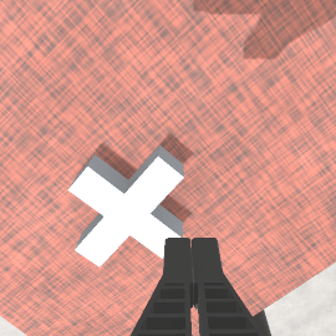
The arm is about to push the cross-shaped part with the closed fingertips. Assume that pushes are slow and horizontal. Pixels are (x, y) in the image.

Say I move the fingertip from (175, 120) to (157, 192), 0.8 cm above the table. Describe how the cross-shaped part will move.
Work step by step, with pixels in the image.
In the image, it goes mostly down.
The center of mass is at (129, 207).
The push's line passes right of the center of mass.
Pushing down, right of the center of mass, turns it clockwise.
Answer: It slides, and turns clockwise by about 15° (seen from above).
